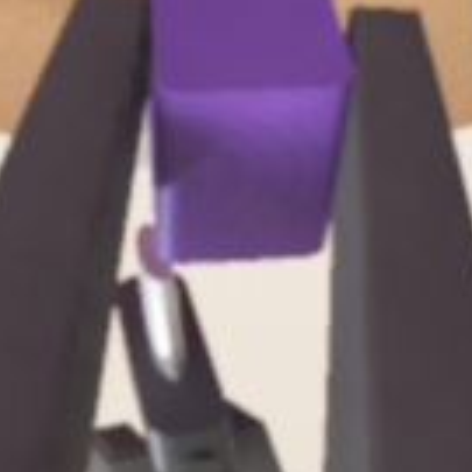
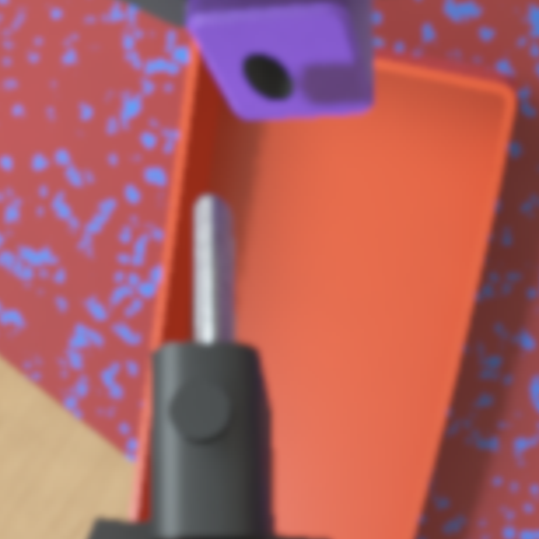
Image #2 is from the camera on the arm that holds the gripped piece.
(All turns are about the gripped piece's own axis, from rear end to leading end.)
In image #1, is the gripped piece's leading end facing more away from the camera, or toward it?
Toward
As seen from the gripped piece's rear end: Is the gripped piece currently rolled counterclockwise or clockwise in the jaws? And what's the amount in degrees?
Counterclockwise, 7 degrees
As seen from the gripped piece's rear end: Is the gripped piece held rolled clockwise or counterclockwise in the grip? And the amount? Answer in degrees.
Counterclockwise, 7 degrees
